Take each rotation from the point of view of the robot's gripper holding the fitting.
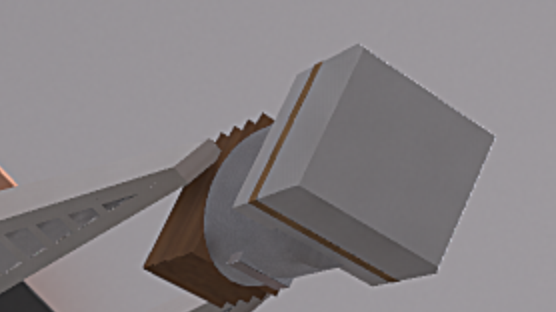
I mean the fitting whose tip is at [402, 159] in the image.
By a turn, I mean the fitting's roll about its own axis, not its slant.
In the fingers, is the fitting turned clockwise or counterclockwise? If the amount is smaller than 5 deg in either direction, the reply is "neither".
clockwise
